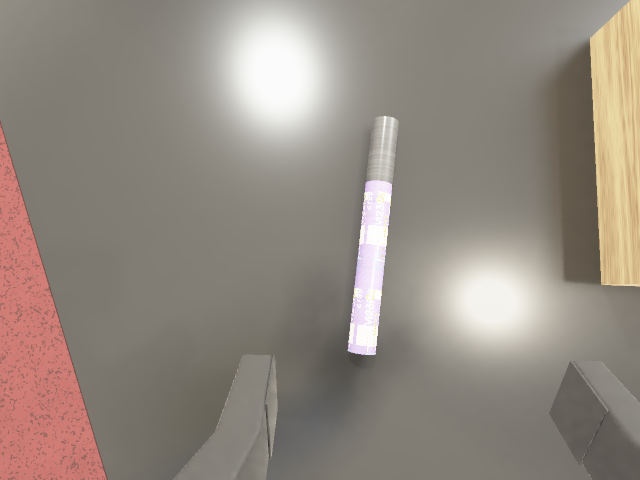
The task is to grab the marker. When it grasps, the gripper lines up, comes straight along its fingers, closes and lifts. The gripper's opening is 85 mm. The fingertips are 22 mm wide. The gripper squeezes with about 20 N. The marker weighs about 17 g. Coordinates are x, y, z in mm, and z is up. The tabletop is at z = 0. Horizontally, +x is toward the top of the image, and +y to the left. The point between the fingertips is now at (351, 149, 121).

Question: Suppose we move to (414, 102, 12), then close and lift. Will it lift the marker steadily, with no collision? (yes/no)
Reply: no

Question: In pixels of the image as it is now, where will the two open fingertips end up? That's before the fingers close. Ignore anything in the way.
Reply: (377, 230) and (522, 232)

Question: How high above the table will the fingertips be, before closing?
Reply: 12 mm
